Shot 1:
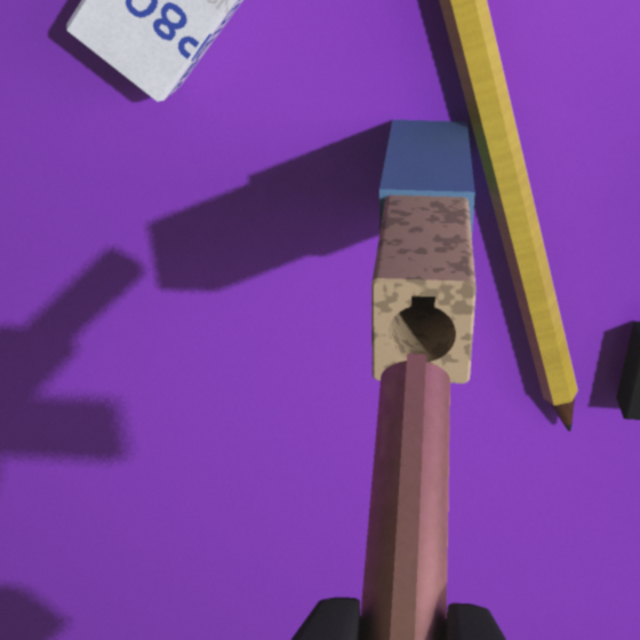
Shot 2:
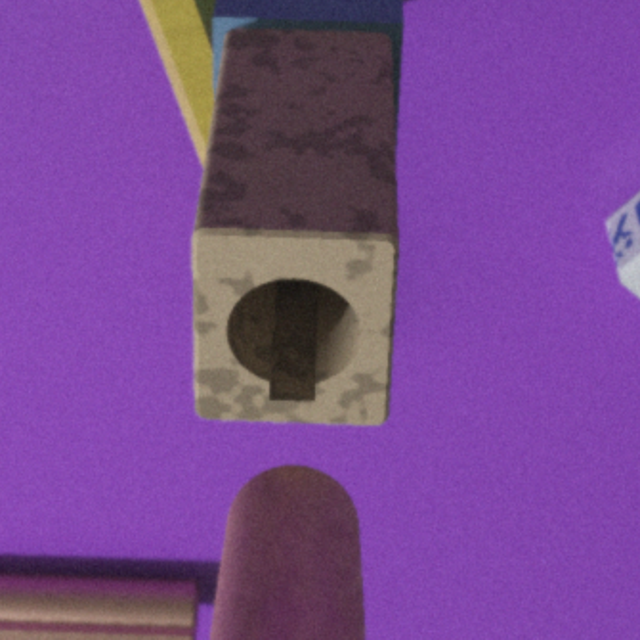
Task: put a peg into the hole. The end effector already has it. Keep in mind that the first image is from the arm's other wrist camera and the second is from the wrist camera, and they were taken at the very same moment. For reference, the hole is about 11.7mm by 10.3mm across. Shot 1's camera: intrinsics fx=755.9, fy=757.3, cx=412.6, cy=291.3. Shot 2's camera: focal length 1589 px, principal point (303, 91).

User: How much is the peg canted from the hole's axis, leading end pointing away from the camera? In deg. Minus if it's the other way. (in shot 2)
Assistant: +22
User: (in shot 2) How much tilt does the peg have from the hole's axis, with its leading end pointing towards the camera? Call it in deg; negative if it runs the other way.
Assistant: -22
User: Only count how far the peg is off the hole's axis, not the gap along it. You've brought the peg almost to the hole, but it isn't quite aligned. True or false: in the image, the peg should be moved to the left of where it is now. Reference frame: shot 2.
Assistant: True
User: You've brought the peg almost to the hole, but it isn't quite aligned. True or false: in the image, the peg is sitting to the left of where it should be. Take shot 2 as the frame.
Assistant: False
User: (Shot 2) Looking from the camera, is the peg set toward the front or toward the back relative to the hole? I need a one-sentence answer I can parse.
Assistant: It is set toward the back.
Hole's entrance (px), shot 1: (422, 334)
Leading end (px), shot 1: (415, 378)
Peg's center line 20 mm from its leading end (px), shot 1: (407, 527)
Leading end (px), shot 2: (293, 526)
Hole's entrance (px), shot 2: (293, 333)
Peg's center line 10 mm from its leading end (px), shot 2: (290, 591)
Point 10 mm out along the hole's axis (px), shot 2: (288, 421)
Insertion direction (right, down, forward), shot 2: [0.03, -0.49, 0.87]
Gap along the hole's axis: 16.5 mm
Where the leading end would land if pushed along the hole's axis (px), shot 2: (300, 371)
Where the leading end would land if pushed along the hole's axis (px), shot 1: (418, 313)
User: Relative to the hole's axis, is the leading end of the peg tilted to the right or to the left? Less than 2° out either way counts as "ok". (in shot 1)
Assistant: ok
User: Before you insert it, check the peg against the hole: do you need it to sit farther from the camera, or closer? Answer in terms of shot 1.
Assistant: Farther
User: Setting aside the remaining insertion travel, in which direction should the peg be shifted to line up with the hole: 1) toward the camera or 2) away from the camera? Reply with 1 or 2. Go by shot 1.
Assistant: 2
